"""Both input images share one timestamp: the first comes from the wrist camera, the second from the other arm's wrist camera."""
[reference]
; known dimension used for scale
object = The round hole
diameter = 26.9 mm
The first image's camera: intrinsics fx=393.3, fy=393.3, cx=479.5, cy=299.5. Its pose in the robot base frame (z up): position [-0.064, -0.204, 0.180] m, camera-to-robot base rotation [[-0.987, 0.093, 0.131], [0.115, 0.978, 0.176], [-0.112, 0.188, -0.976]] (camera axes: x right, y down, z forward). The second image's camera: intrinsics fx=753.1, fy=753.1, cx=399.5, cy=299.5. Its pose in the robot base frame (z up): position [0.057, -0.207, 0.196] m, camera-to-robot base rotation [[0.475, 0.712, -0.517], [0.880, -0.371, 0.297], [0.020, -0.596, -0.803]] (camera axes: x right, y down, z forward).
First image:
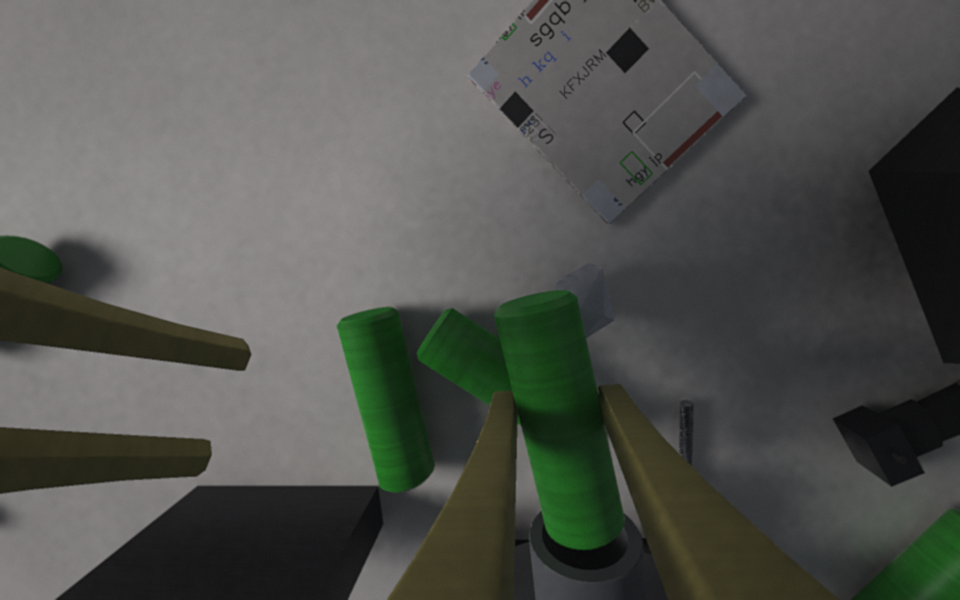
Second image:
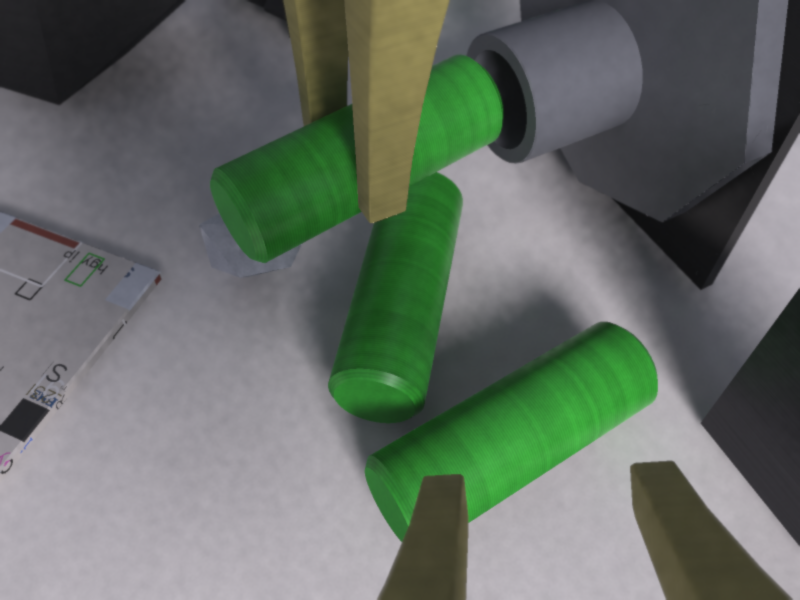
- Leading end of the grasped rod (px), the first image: [585, 524]
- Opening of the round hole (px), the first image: [583, 534]
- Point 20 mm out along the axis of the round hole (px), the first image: [579, 478]
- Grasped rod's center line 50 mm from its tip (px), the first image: [550, 372]
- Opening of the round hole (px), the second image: [497, 100]
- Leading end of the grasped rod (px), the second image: [477, 97]
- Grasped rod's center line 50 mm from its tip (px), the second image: [315, 178]
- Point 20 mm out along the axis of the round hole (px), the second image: [433, 123]
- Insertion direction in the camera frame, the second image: [0.88, -0.37, 0.30]
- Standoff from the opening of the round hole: 7 mm
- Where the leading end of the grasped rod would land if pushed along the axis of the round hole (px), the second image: [498, 89]
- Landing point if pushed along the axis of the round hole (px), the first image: [586, 542]
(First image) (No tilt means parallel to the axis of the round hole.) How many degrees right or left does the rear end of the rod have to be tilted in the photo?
8° right.
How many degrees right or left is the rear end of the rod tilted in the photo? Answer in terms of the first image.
8° left.
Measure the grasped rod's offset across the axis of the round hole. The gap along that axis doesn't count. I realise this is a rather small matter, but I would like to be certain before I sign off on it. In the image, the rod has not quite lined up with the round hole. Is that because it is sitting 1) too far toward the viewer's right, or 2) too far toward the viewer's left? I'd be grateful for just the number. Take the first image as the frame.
1
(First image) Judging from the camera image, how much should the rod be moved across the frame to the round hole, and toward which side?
1 mm toward the left
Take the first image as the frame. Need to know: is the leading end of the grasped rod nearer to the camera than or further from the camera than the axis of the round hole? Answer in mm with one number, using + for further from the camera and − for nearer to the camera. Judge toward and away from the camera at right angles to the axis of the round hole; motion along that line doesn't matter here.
-3
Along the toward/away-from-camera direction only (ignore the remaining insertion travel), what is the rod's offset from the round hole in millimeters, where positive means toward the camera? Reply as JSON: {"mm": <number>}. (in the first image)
{"mm": 3}
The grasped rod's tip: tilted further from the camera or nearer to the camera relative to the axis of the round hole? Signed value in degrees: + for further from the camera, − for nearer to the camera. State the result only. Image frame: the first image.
-1
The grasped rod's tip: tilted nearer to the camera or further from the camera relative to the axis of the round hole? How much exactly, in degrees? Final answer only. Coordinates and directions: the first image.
Nearer, 1°
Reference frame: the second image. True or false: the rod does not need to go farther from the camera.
False
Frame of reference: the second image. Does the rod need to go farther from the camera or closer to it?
Farther from the camera, by 2 mm.
